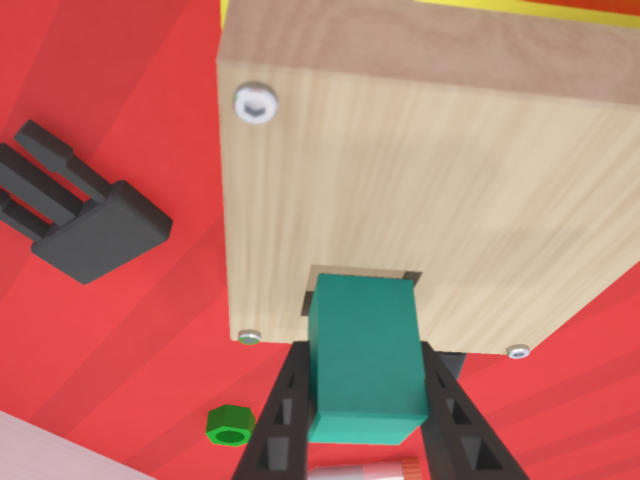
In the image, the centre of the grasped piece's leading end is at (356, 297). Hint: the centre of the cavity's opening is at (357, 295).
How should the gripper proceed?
It's lined up and straight, so slide it straight in.

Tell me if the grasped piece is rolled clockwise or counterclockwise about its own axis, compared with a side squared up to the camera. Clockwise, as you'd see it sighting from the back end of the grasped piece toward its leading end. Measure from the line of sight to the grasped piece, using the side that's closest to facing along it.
Clockwise

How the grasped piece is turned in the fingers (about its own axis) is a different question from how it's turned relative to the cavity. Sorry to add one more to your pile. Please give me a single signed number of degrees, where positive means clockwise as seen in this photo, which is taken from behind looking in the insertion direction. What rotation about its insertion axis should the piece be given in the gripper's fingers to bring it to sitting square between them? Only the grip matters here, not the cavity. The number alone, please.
-7

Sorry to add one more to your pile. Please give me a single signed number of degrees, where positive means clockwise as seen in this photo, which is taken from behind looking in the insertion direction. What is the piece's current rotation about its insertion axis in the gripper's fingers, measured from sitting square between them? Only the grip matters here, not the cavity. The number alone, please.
7
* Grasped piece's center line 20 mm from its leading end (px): (360, 377)
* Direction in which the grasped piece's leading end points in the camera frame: [0.00, -0.81, 0.58]

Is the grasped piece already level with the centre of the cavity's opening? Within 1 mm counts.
Yes
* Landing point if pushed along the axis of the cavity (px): (356, 296)
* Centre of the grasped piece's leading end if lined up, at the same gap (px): (357, 296)
